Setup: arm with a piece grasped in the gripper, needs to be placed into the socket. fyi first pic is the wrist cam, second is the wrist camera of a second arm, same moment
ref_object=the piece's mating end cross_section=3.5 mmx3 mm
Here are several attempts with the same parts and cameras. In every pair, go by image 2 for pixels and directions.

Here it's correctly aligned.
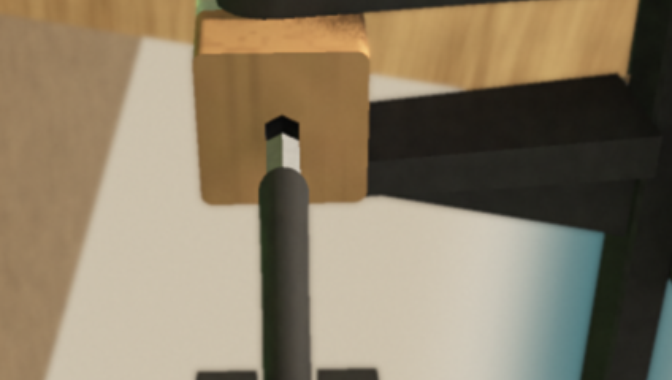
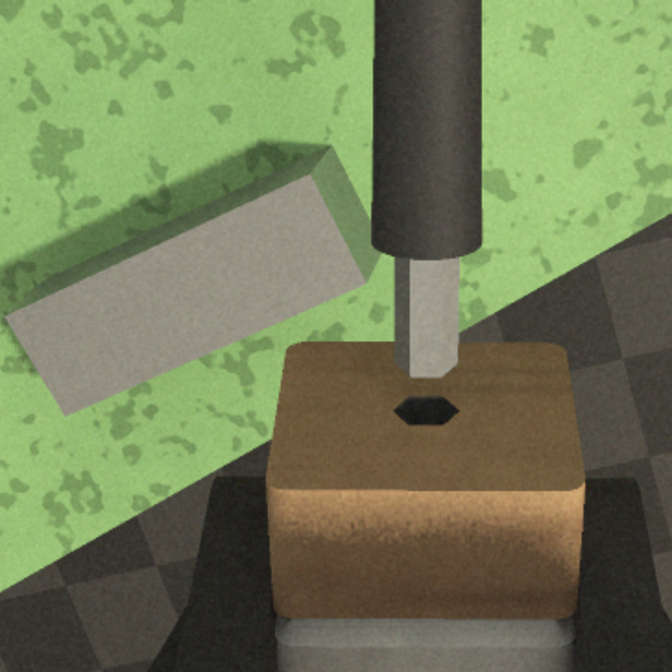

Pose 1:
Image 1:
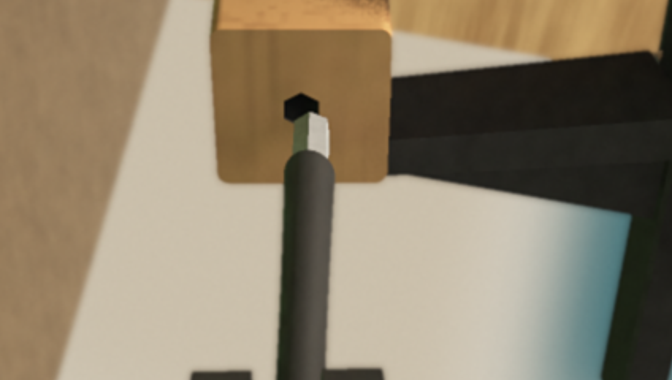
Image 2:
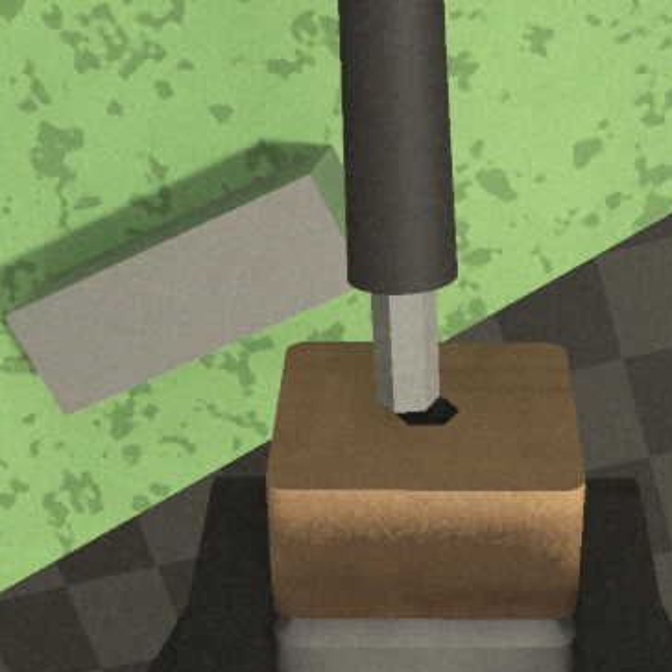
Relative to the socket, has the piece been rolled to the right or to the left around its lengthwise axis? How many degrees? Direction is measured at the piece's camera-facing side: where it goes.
Right, 6 deg
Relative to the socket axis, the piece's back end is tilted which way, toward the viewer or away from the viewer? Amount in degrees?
Away, 2 deg
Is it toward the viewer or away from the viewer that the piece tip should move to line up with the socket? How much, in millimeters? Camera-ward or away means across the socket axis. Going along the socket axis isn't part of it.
Away, 0.9 mm
